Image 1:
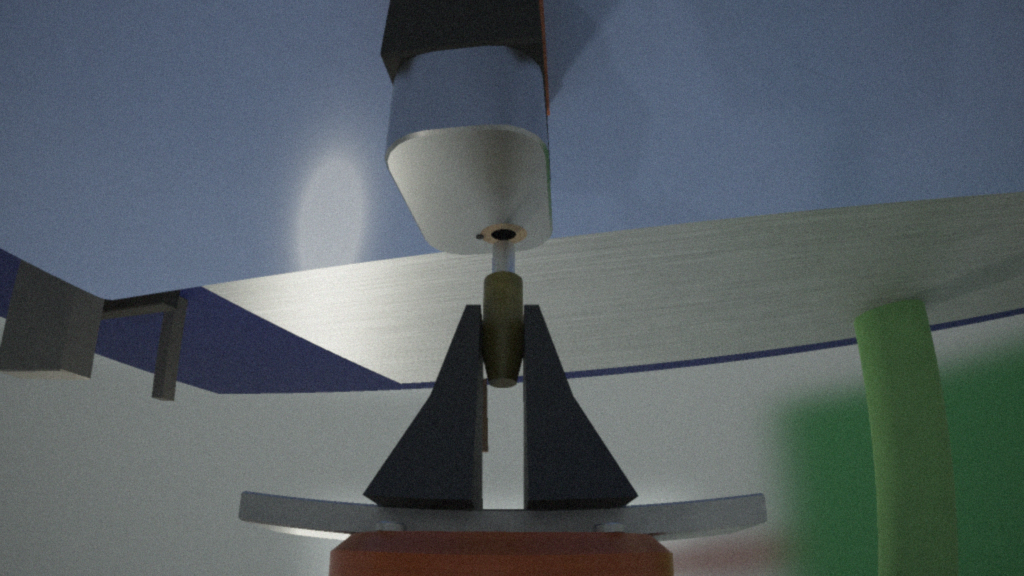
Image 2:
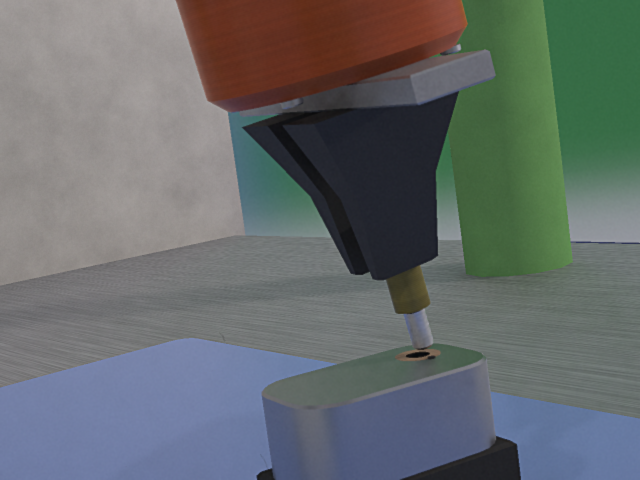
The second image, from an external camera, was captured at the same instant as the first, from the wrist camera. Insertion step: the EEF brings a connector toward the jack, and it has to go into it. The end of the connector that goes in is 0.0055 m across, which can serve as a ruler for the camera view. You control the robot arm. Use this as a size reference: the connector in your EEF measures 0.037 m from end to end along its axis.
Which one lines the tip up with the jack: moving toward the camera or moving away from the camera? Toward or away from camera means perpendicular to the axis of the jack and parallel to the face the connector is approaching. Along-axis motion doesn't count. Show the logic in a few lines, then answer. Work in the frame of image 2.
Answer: Image 2: tip at [424, 347], jack at [417, 355]
Image 1: tip at [503, 244], jack at [503, 234]
Let g be the gap along the axis, d the offset away from image 2's camera, and s the offset to the right in image 2
s ≈ 1.8 mm
In image 2 it looks 1.8 mm out along the axis: 0.97 g + 0.24 d = 1.8
In image 1 it looks 0.0 mm across the axis (right is positive): 0.88 d - 0.47 s = 0.0
Solving: g = 1.6 mm, d = 1.0 mm
=> toward
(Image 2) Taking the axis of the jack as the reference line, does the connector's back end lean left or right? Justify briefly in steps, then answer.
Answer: Tip at [424, 347]
10 mm back along its center line: [413, 310]
If it were straight, that would be at [419, 308]
The difference has a component of 5.7 px left
At about 3.99 px/mm, that's 5.7 / 3.99 = 1.4 mm
Its back end leans asin(1.4 / 10) = 8° that way, so its tip points right
=> left
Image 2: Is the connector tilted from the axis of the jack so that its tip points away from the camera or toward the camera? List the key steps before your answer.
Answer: If it were straight, the connector would be seen about 77° from end-on
It's seen about 71° from end-on
Its back end leans 77 - 71 = 6° toward the camera, so its tip points away from the camera
=> away
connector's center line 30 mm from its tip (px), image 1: [502, 355]
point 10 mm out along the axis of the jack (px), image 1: [504, 272]
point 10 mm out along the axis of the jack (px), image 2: [413, 316]
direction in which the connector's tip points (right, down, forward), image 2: [0.28, 0.94, 0.21]
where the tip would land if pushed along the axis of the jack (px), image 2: [424, 353]
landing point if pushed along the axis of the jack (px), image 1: [503, 238]
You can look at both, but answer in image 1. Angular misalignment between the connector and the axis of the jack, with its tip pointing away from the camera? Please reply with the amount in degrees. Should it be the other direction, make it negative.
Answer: +10
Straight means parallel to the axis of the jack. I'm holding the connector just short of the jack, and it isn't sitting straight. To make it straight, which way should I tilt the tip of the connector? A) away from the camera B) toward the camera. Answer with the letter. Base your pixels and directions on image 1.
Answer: B
